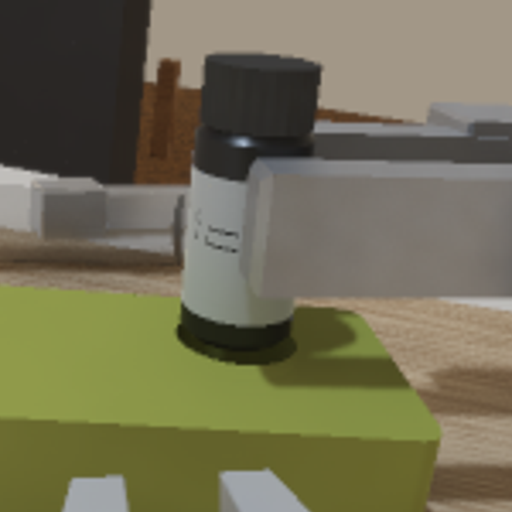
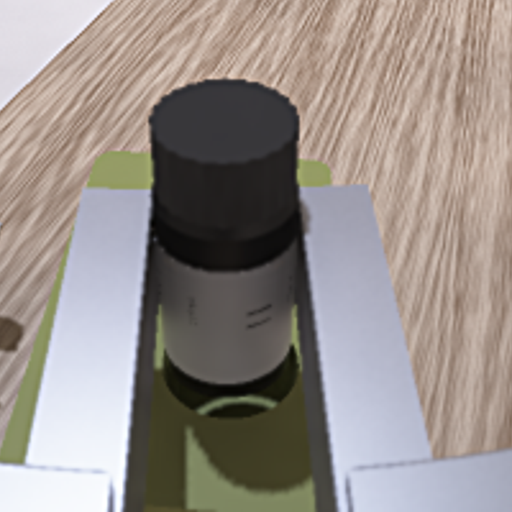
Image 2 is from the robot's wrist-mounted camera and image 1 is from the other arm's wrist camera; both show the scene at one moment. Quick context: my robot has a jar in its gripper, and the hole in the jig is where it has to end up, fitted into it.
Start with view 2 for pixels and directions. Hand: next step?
It's lined up and straight, so guide it straight in.
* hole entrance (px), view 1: (236, 337)
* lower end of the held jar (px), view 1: (234, 331)
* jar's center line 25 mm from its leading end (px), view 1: (246, 217)
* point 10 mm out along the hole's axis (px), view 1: (242, 293)
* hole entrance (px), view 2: (230, 364)
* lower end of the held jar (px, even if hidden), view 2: (227, 356)
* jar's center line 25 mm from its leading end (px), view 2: (226, 265)
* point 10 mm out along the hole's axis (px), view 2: (230, 332)
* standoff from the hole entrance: 1.7 mm
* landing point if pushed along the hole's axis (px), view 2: (227, 361)
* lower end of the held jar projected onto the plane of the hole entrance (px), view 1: (233, 338)
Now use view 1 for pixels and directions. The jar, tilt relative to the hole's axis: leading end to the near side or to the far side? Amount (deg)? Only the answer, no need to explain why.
1° to the far side
